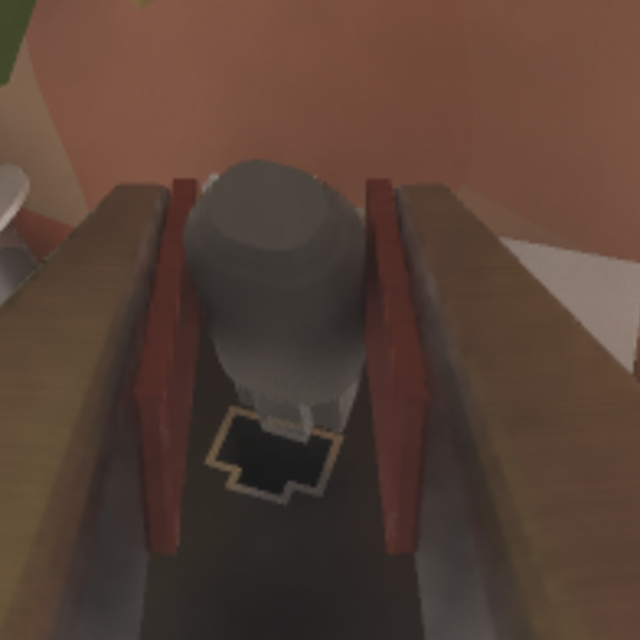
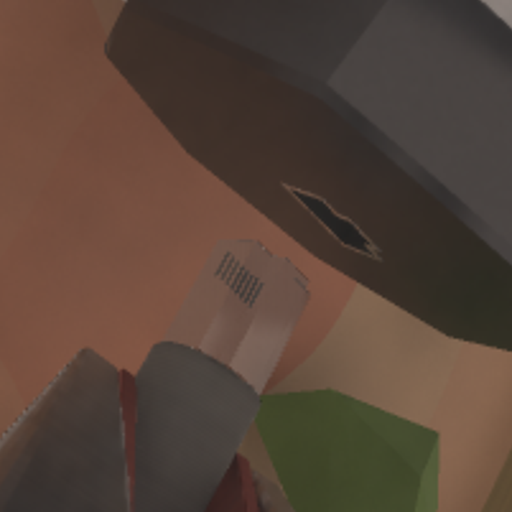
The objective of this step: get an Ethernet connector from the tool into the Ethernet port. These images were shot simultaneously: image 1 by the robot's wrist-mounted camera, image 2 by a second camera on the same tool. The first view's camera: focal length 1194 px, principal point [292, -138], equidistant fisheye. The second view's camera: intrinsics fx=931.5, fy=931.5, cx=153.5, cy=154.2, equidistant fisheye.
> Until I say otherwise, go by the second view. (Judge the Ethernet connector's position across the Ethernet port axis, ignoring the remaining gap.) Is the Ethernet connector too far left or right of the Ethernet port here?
left
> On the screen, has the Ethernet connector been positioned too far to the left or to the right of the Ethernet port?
It has been positioned too far to the left.
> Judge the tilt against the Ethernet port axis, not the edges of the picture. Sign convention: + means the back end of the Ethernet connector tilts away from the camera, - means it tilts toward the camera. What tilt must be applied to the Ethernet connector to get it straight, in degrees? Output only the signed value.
+14
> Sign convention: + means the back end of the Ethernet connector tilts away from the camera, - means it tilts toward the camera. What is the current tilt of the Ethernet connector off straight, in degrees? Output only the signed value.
-14
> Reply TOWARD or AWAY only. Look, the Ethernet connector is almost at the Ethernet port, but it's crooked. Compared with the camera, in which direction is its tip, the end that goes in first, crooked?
AWAY
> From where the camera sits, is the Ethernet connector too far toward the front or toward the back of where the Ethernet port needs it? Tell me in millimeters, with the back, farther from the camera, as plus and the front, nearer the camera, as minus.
+1.1 mm
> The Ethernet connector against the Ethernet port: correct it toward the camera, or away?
toward the camera
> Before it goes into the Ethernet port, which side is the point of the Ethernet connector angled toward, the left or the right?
It's angled toward the left.
